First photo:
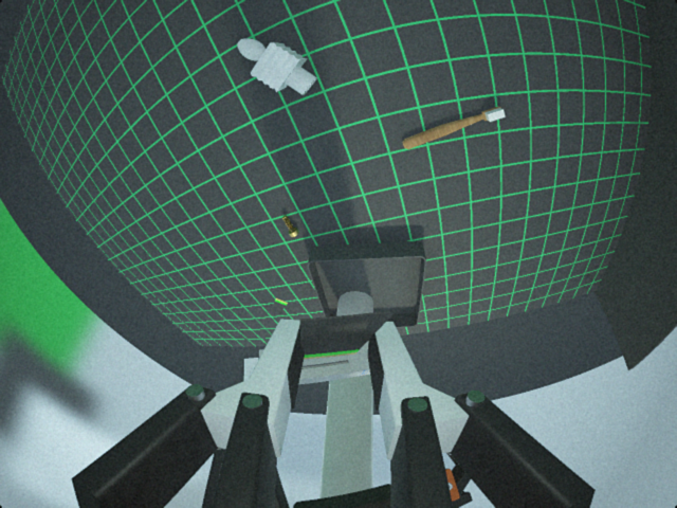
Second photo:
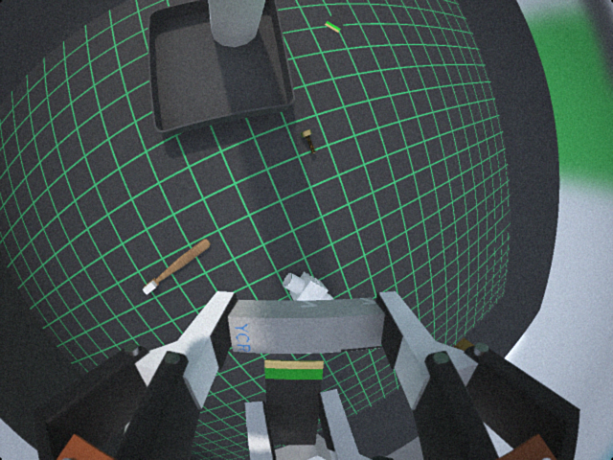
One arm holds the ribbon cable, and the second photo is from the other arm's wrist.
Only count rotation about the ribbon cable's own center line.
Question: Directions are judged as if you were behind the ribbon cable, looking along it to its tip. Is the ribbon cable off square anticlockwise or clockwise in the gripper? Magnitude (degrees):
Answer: Anticlockwise, 9°
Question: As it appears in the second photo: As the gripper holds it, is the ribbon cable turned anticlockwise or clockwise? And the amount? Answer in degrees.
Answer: Clockwise, 9°
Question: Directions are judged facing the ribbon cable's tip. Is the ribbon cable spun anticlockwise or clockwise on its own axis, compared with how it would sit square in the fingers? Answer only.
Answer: Clockwise
